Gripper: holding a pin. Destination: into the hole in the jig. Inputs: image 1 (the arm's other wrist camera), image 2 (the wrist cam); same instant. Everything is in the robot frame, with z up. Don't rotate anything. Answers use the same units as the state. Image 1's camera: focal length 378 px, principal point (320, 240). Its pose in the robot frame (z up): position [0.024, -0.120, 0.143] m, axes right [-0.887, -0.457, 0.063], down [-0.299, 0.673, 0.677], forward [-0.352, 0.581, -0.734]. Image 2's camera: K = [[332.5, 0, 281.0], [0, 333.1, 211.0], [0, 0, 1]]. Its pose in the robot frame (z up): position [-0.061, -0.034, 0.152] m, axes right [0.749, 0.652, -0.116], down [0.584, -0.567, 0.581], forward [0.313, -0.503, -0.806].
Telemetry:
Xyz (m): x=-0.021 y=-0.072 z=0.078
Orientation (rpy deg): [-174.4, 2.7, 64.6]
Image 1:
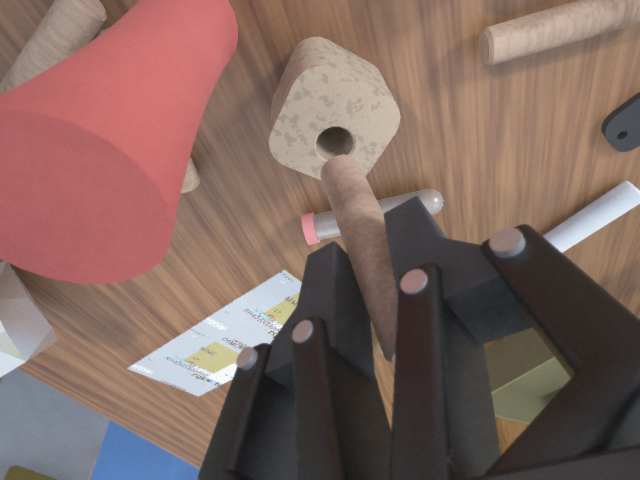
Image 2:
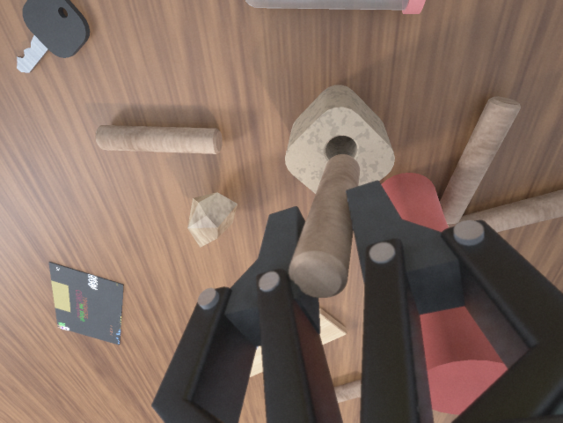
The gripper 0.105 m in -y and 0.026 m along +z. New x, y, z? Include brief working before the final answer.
Now at x=-0.021 y=-0.072 z=0.078
Move by x=0.000 y=-0.105 z=0.026
x: -0.021 + 0.000 = -0.021
y: -0.072 - 0.105 = -0.177
z: 0.078 + 0.026 = 0.104
Answer: x=-0.021 y=-0.177 z=0.104

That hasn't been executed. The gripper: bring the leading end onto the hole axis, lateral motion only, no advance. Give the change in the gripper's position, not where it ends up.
x=0.000 y=0.000 z=0.000
